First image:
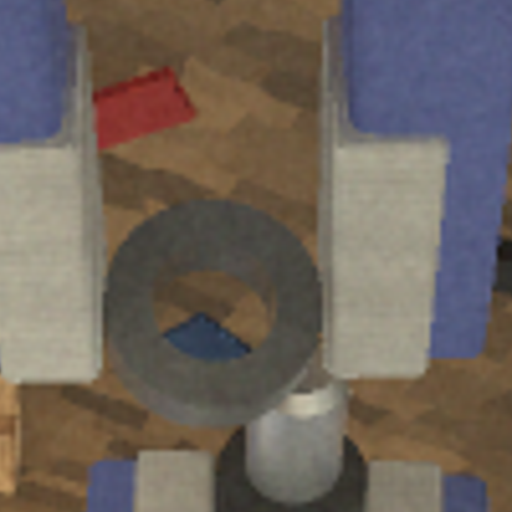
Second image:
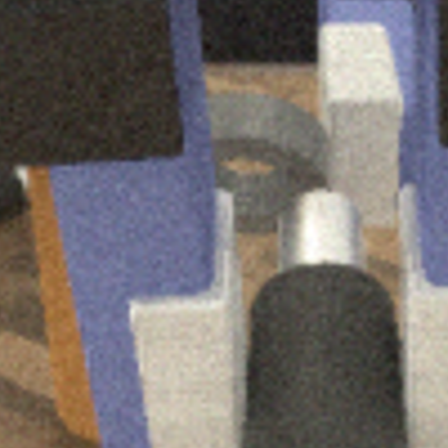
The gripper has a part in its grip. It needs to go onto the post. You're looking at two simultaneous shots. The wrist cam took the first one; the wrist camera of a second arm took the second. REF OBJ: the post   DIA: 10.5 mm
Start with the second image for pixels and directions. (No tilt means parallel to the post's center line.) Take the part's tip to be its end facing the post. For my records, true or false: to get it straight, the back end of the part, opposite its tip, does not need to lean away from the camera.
False

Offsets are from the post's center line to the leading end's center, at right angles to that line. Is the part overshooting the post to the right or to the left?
left

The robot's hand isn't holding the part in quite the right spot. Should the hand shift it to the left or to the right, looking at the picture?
It should shift it to the right.

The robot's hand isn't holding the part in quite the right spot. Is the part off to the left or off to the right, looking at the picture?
It's off to the left.

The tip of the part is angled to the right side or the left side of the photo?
It is angled to the left side.

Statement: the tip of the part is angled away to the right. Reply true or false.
false
